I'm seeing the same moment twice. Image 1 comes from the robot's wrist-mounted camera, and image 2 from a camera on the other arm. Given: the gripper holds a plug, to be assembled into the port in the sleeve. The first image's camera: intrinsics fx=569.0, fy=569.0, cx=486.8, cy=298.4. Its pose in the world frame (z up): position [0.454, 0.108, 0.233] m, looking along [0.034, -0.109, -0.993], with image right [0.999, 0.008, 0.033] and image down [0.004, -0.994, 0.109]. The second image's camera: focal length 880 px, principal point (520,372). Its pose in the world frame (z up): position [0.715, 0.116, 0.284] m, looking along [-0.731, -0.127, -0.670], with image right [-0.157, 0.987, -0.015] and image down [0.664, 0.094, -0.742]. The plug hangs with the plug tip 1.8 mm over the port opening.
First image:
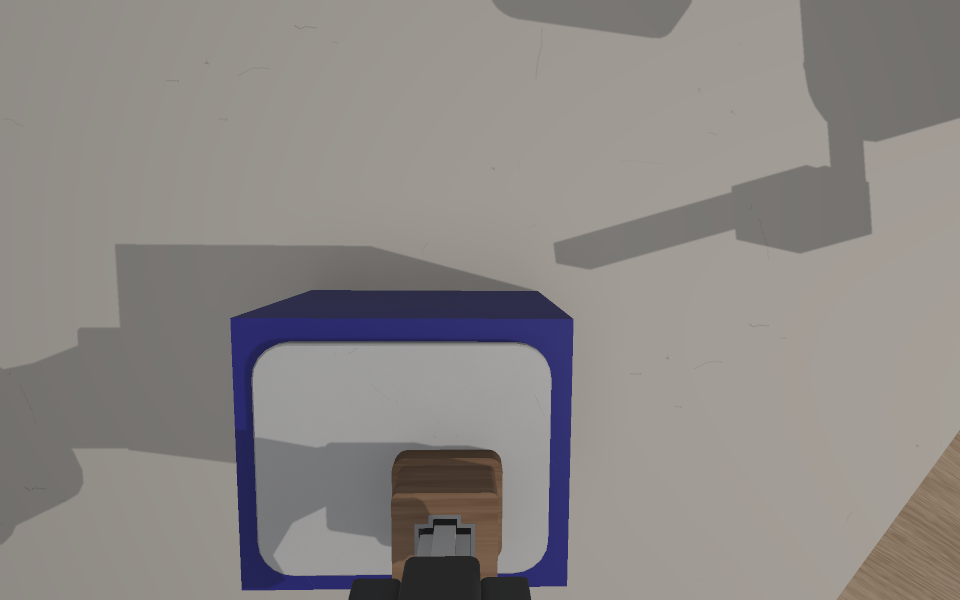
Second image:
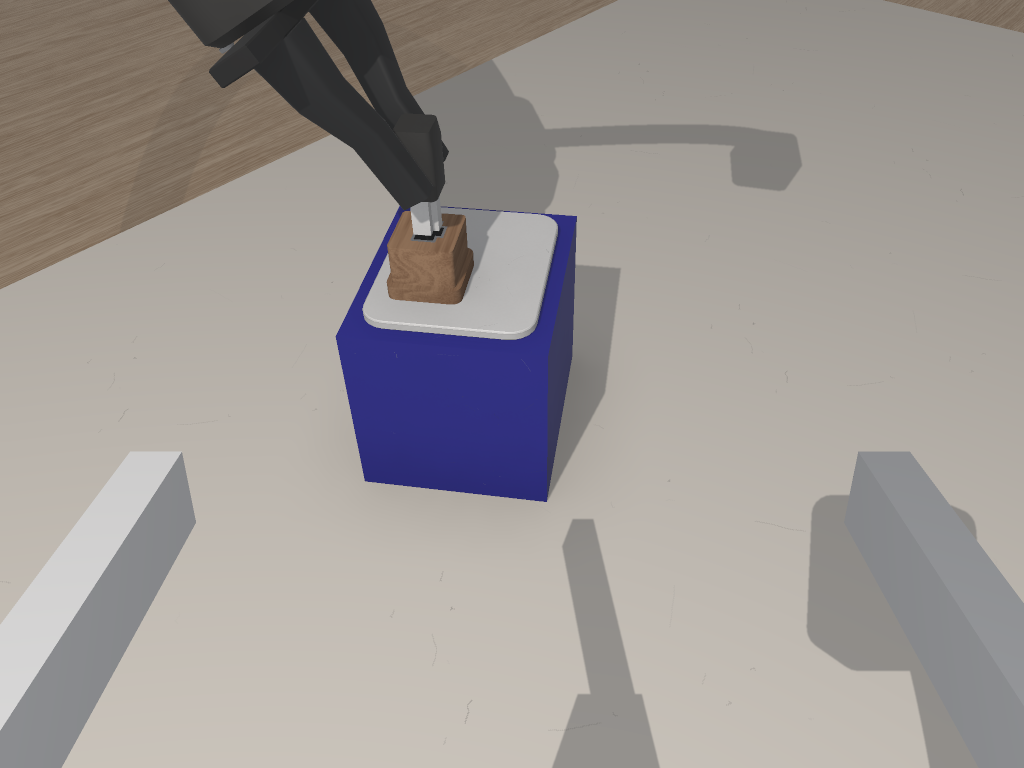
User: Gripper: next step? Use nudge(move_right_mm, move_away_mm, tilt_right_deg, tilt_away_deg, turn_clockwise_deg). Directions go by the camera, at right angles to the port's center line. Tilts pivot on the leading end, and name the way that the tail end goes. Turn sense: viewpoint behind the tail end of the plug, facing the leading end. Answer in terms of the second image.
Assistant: nudge(0.2, 0.1, 0, 0, 0)
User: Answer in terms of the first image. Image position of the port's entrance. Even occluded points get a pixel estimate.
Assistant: (444,542)
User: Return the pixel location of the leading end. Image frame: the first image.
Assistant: (445,547)
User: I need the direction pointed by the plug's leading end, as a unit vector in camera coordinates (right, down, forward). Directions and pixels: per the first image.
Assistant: [-0.03, -0.12, 0.99]
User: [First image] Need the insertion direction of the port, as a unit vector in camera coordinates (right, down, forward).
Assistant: [-0.03, -0.11, 0.99]
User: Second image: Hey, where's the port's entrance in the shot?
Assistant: (427,230)
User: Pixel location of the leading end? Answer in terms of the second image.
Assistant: (426,226)
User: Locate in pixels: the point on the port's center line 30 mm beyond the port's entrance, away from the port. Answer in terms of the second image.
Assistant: (419,157)
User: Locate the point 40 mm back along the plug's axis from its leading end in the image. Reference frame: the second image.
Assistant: (415,125)
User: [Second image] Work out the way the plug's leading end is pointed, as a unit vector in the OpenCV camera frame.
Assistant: [0.02, 0.74, 0.67]
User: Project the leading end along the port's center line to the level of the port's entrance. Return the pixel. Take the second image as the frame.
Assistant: (426,231)
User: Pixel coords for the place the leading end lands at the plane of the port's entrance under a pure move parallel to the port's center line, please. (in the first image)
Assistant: (445,543)
